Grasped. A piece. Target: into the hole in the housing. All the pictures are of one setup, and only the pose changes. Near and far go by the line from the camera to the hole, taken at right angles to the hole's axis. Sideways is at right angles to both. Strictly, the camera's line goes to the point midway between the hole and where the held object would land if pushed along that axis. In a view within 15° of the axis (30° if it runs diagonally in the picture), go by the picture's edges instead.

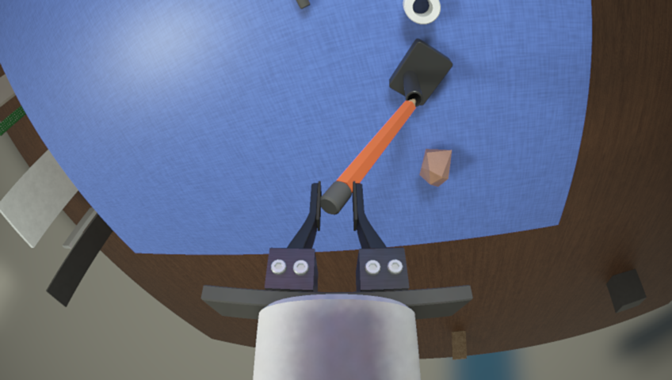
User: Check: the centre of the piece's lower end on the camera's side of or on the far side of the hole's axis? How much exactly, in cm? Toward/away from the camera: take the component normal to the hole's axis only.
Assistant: camera's side, 0.13 cm
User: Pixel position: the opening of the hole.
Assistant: (414, 99)

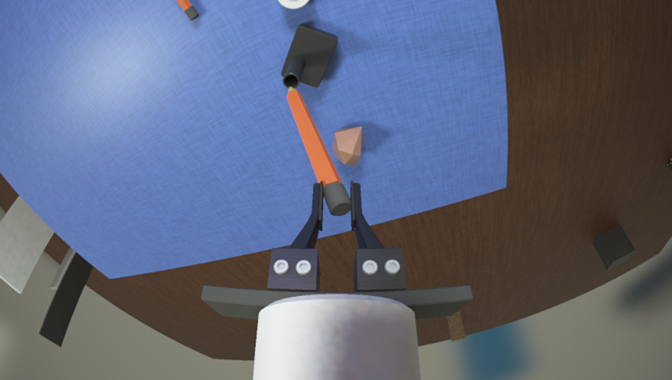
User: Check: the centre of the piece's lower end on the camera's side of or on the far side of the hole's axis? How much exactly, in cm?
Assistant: far side, 0.18 cm
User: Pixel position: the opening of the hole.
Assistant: (291, 81)

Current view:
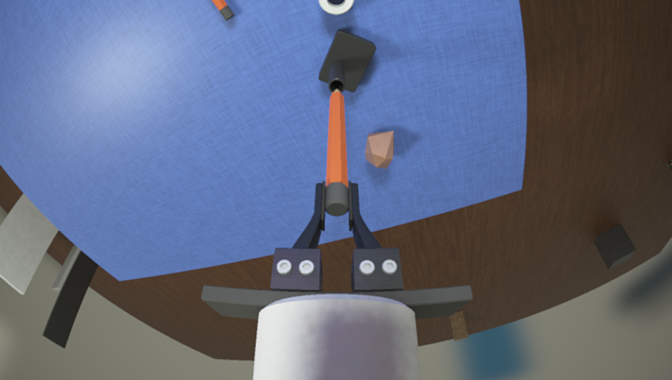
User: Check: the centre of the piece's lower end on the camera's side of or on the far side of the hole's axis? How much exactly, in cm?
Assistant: 0.00 cm
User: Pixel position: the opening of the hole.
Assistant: (336, 86)

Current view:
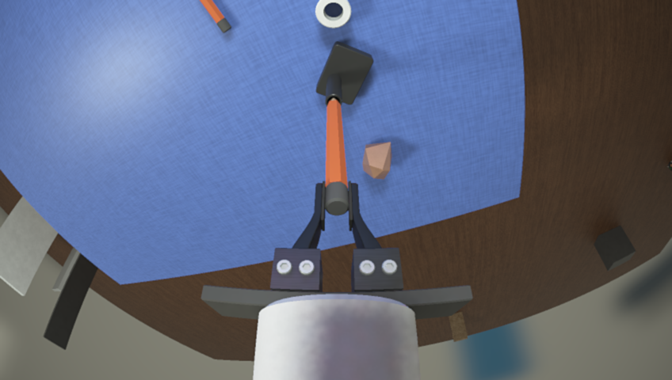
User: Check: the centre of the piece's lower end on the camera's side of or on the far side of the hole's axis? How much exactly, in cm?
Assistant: camera's side, 0.39 cm
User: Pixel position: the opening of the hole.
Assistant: (333, 102)

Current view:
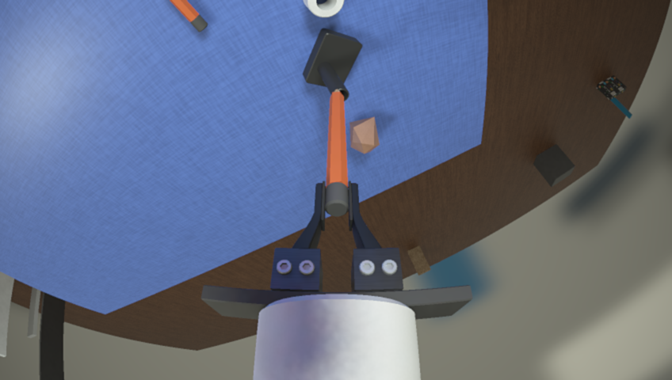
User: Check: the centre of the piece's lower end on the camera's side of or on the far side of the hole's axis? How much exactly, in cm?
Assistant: camera's side, 0.91 cm
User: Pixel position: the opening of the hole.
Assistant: (341, 96)

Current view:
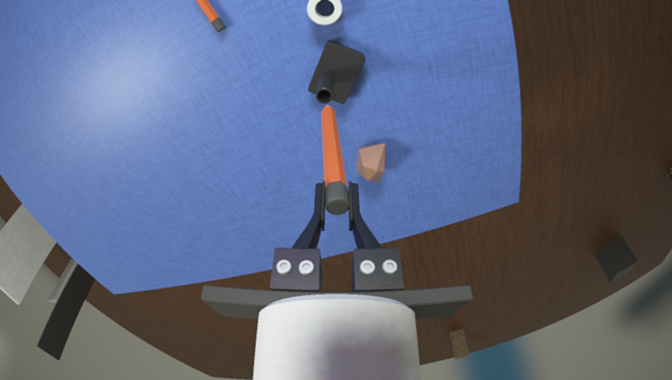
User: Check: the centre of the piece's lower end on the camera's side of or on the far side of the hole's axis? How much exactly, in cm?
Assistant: far side, 0.76 cm
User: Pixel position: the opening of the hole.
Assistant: (324, 96)

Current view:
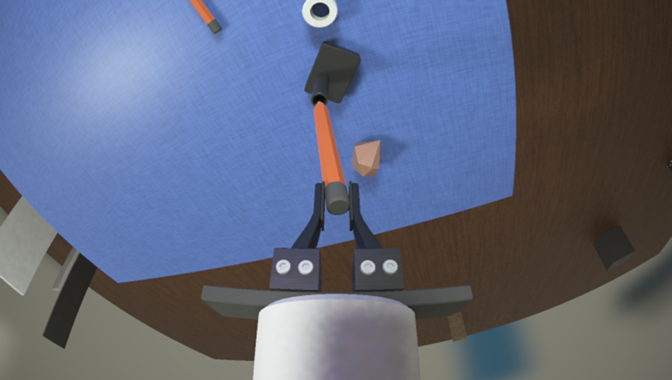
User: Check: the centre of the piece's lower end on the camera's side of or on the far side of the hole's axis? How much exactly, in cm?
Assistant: camera's side, 0.15 cm
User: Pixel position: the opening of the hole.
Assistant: (319, 100)

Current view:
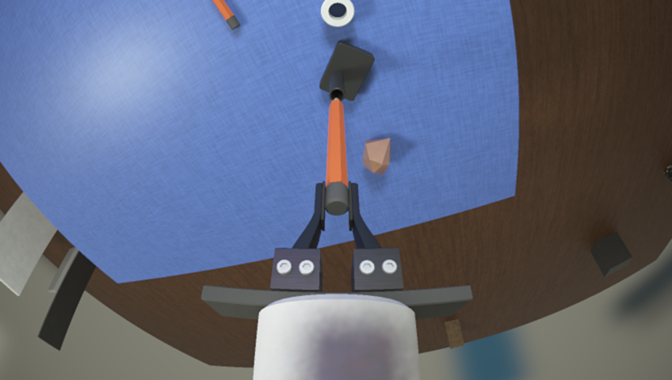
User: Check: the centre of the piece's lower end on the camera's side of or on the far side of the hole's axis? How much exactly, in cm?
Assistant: camera's side, 0.42 cm
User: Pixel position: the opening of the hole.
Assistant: (337, 95)
